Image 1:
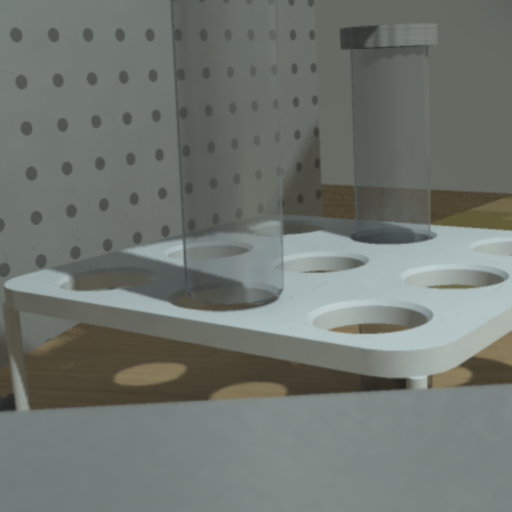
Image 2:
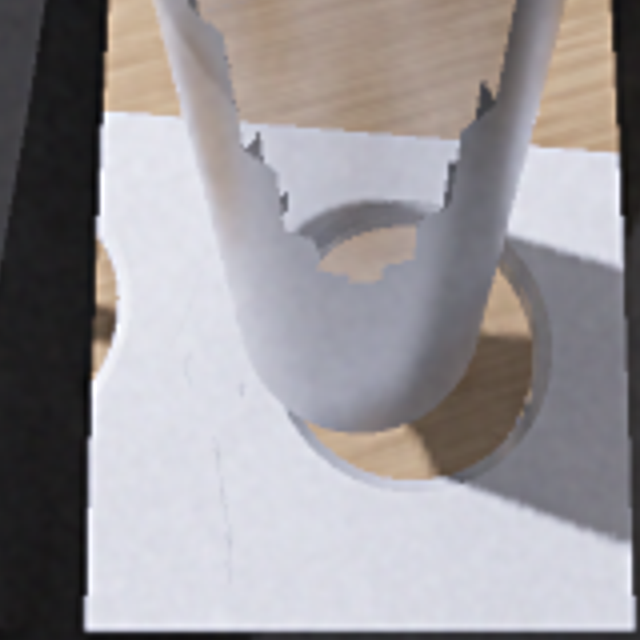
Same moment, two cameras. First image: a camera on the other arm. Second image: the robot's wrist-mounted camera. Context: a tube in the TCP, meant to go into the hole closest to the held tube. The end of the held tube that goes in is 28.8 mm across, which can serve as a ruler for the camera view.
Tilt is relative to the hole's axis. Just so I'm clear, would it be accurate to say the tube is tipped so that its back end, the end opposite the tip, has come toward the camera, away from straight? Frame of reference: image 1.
Yes

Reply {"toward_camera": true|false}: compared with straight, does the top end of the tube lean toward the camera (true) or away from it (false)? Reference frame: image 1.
{"toward_camera": true}

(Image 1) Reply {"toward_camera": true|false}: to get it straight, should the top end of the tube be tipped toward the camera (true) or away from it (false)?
{"toward_camera": false}

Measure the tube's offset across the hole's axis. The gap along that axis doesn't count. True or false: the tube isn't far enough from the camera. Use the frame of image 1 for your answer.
True

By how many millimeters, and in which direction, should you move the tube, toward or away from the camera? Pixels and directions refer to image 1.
6.3 mm away from the camera

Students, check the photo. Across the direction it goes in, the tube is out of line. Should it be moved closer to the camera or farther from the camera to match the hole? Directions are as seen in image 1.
Farther

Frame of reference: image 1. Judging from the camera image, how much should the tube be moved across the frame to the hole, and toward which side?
3.0 mm toward the left
